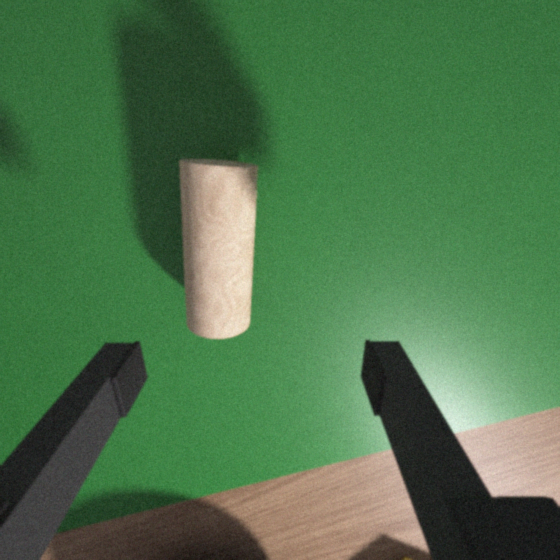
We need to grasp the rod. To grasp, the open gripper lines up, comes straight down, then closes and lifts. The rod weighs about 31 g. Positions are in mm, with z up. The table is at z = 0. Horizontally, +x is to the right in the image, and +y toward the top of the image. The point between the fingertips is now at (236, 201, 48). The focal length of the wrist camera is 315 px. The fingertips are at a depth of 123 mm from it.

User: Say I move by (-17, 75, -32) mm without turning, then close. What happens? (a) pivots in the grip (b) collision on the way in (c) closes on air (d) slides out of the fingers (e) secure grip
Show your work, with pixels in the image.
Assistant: Open fingertips: (98, 148) and (318, 148)
Their height above the table: 15 mm
Way in: clear.
The fingers overlap it by 15 mm from their tips.
Width at the pads: 29 mm
Once gripped, the pads press on it about 5° from head-on.
Weight: about 31 g
Center of mass: (219, 250), 36 mm horizontally from the middle of where it's gripped
The pads can hold that.
Answer: e
